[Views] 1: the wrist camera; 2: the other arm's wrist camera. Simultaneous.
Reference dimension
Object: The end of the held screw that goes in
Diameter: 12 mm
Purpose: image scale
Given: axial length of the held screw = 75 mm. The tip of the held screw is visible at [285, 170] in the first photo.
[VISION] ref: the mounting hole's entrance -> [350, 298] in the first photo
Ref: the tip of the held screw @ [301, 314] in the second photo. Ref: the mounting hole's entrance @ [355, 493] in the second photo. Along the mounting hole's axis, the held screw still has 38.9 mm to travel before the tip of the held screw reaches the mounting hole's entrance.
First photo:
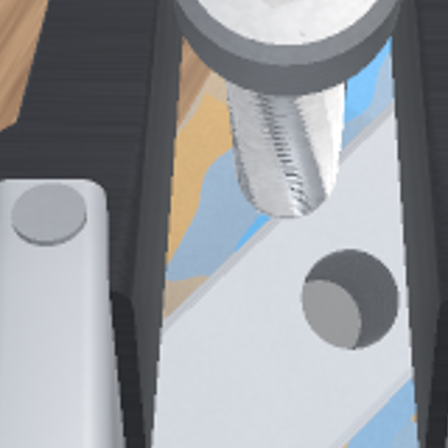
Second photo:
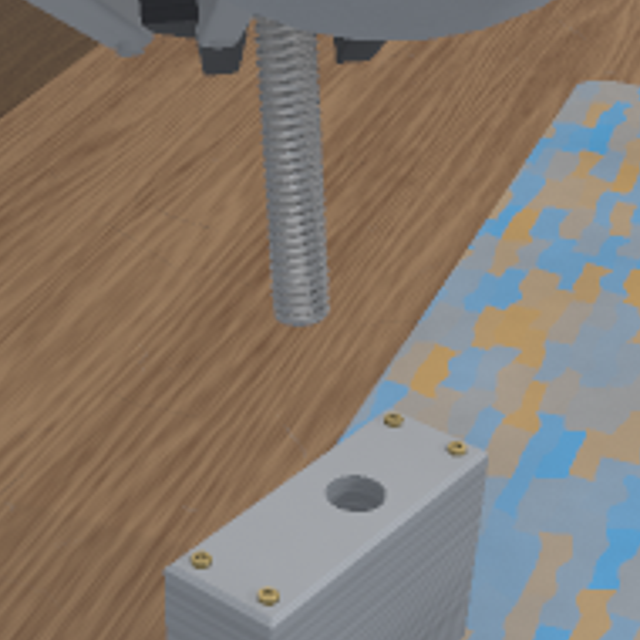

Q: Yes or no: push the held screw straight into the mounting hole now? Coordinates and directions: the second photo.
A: No. Swing the held screw's tail end 5 deg to the right and 3 deg toward the viewer, pivoting on its tip. Shift the held screw 14 mm to the right and 9 mm toward the viewer. Then guide it straight in.
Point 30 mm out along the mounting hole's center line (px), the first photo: [378, 277]
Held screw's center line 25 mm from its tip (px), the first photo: [286, 114]
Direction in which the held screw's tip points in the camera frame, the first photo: [0.03, 0.37, 0.93]
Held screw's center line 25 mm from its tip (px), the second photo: [295, 199]
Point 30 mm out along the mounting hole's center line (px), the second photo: [363, 377]
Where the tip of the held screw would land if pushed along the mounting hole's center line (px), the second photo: [296, 466]
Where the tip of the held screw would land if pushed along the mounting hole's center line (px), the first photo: [265, 214]
